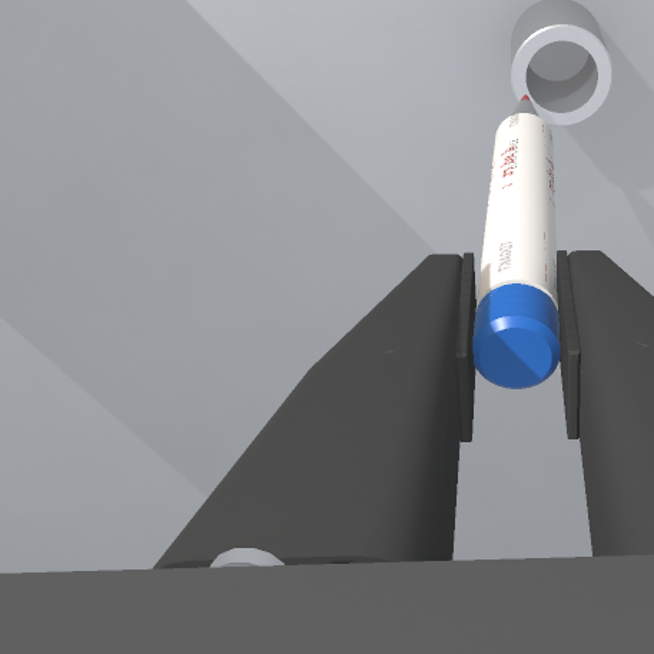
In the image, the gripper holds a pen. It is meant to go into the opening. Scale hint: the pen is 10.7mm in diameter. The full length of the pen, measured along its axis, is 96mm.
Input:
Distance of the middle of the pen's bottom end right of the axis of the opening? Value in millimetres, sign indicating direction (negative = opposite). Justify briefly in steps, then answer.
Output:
Leading end at [525, 97], opening at [561, 77]
Gap along the axis ≈ 2.3 mm
Pushed straight in, it lands at [525, 93]
Its miss has a component of 38.0 px left
Scale that way ≈ 4.76 px/mm
Offset = 38.0 / 4.76 = 8.0 mm
Final answer: -8.0
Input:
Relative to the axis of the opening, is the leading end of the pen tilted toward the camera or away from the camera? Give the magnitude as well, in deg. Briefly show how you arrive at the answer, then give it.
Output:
If it were straight, the pen would be seen about 17° from end-on
It's seen about 18° from end-on
Its back end leans 18 - 17 = 1° away from the camera, so its leading end points toward the camera
Final answer: Toward, 1°
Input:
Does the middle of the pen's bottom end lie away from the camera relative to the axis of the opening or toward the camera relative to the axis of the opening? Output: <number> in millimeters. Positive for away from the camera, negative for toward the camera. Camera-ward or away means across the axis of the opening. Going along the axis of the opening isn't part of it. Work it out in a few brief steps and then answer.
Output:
Leading end at [525, 97], opening at [561, 77]
Gap along the axis ≈ 2.3 mm
Pushed straight in, it lands at [525, 93]
Its miss has a component of 12.0 px away from the camera
Scale that way ≈ 4.72 px/mm
Offset = 12.0 / 4.72 = 2.5 mm
Final answer: 2.5
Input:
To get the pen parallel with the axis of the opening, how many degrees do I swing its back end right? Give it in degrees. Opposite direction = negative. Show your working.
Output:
Leading end at [525, 97]
50 mm back along its center line: [521, 197]
If it were straight, that would be at [529, 188]
The difference has a component of 9.0 px left
At about 6.17 px/mm, that's 9.0 / 6.17 = 1.5 mm
Its back end leans asin(1.5 / 50) = 2° that way, so its leading end points right
Final answer: 2
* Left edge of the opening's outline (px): [526, 81]
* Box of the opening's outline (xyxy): [525, 40, 598, 112]
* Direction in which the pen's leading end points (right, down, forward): [0.01, -0.54, 0.84]
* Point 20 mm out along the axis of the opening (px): [567, 106]
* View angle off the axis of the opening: 16°
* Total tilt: 2°
